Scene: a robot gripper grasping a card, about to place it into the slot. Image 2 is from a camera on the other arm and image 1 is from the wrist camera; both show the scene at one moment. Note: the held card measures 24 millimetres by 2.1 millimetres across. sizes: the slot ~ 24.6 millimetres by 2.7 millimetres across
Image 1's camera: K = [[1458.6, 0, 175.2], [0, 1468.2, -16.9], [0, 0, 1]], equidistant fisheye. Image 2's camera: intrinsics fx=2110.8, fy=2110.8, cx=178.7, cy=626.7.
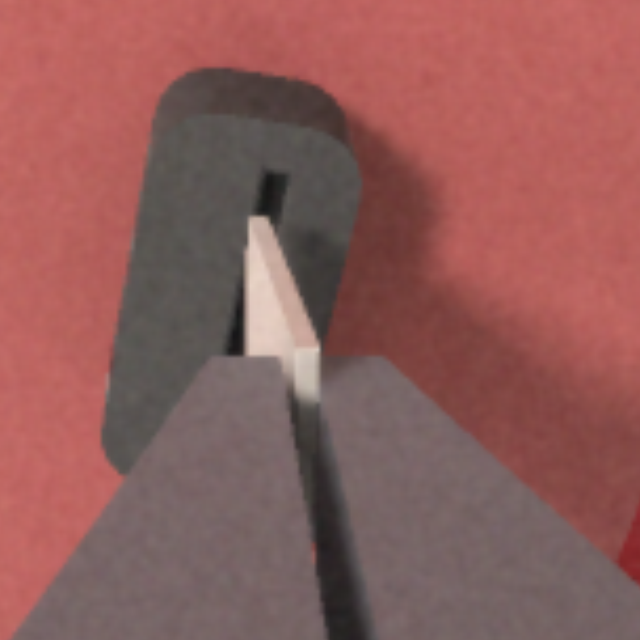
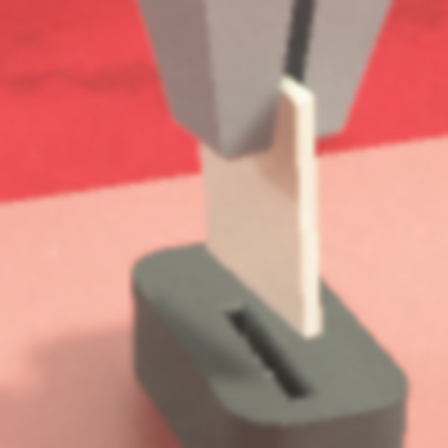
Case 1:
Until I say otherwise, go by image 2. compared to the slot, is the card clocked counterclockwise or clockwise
counterclockwise
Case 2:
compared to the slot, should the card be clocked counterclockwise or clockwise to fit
clockwise
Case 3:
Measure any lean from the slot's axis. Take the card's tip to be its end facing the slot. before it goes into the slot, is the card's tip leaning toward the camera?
no
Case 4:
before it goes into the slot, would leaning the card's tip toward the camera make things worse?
no
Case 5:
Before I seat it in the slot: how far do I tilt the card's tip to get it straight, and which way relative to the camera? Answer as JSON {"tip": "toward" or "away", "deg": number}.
{"tip": "toward", "deg": 7}
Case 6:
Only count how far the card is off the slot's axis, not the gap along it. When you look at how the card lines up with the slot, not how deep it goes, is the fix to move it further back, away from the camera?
No
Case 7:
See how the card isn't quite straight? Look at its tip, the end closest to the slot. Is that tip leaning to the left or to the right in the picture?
Right
